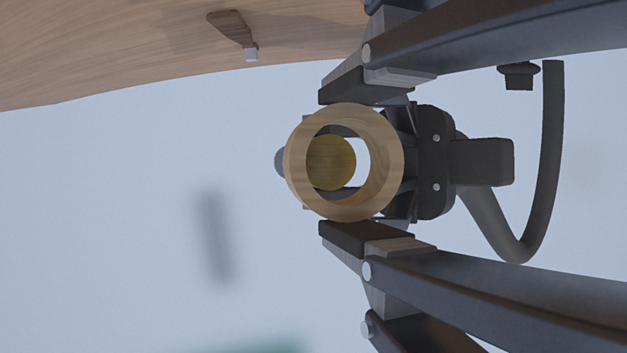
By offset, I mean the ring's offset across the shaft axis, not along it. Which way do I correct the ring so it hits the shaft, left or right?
right
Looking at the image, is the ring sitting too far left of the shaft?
Yes
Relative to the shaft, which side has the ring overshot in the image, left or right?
Left
